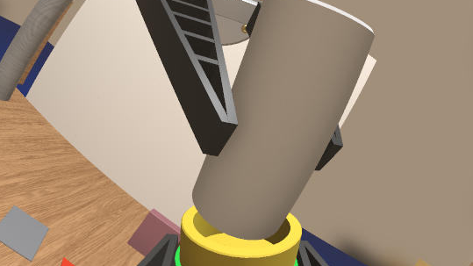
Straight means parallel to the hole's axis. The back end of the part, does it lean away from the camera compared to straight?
No
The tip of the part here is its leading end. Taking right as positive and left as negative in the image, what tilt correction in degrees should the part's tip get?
16.8°
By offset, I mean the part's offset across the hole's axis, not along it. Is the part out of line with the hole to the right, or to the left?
left
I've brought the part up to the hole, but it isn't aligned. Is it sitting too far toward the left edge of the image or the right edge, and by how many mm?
The left edge, 1.9 mm
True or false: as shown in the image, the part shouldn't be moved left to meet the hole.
True
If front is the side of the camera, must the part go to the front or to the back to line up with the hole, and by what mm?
To the front, 1.2 mm.
